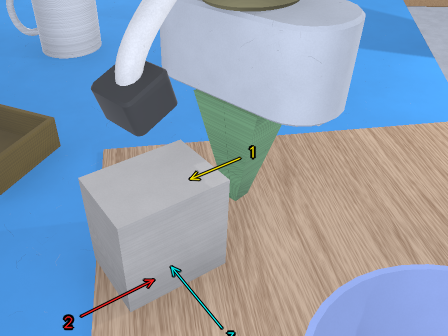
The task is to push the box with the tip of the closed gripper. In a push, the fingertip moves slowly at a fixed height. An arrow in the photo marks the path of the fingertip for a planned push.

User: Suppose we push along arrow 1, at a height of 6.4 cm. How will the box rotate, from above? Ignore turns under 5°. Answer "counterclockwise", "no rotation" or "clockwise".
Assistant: no rotation
